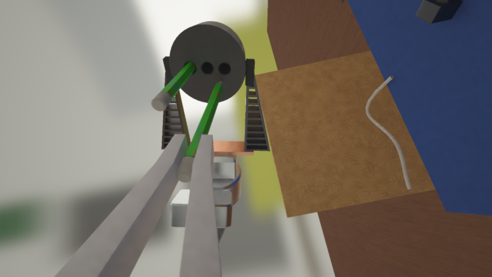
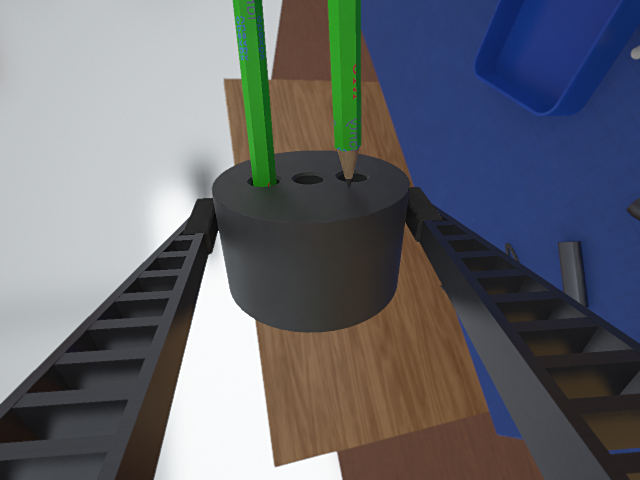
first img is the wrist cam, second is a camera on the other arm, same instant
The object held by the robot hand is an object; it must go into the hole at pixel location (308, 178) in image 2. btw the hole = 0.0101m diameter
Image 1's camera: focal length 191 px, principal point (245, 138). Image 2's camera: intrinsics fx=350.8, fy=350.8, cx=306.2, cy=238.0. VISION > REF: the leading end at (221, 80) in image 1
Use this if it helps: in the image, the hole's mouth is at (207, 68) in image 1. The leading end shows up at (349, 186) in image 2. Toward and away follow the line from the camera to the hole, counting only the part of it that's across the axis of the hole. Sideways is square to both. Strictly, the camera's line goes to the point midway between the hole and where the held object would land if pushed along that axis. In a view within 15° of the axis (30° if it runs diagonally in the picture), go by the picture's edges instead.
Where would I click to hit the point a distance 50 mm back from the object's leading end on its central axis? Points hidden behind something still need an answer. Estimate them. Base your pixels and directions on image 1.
(211, 108)
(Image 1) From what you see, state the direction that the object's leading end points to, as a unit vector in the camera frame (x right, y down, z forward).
[0.06, -0.63, 0.78]
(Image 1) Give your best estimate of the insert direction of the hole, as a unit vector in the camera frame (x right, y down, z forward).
[-0.01, -0.57, 0.82]
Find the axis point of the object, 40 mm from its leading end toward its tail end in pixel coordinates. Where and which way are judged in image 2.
(345, 45)
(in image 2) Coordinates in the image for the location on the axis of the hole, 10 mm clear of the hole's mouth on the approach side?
(307, 149)
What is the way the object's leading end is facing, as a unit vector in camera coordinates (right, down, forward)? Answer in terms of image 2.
[0.09, 0.82, 0.57]
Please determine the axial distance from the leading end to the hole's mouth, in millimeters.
0.2 mm
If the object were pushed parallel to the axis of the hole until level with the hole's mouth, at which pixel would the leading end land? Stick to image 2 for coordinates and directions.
(349, 187)
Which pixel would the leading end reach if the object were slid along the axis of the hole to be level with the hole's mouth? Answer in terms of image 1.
(221, 80)
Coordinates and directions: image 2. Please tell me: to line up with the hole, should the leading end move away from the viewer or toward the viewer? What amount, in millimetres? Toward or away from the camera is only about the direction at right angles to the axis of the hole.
Away, 8.8 mm
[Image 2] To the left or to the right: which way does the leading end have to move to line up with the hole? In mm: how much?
Left, 13.3 mm
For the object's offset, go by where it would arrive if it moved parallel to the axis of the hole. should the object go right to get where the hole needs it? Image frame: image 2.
no
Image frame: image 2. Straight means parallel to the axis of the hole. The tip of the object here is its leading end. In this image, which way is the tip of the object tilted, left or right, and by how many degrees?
Right, 3 degrees
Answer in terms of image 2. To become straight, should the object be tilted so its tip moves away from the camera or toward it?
It should be tilted so its tip moves toward the camera.
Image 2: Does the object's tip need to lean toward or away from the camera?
It needs to lean toward the camera.
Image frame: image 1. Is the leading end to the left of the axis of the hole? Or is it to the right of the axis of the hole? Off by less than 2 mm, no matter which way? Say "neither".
Right
